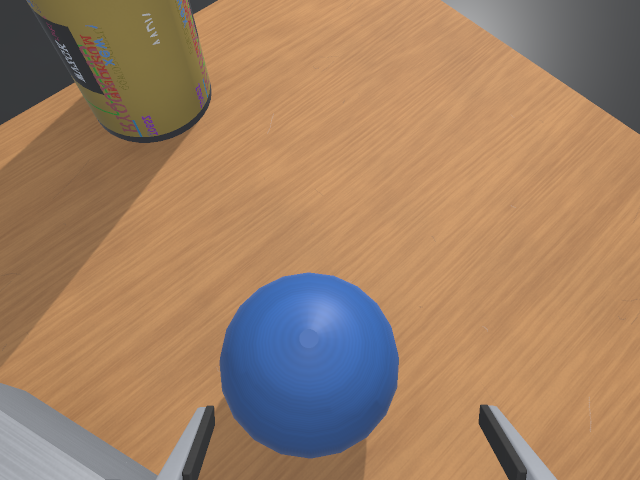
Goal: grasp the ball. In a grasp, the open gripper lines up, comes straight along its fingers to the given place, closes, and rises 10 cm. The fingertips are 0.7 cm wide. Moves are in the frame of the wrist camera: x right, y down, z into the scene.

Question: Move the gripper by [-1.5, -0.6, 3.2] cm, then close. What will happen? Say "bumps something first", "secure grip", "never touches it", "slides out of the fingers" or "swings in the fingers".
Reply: secure grip

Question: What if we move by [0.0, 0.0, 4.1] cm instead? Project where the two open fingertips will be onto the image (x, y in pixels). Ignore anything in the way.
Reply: [238, 375] and [443, 375]

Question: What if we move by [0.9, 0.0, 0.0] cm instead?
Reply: [247, 414] and [510, 413]

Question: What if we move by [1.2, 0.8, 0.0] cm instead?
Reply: [256, 441] and [519, 440]

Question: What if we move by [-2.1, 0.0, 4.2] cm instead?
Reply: [181, 375] and [386, 374]
